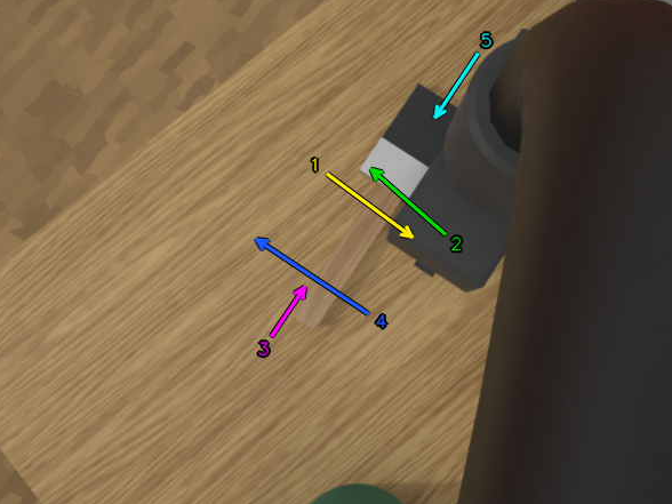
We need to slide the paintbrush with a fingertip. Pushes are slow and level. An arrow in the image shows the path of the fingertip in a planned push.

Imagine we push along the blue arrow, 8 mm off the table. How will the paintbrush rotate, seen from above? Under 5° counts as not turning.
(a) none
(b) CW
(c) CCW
b
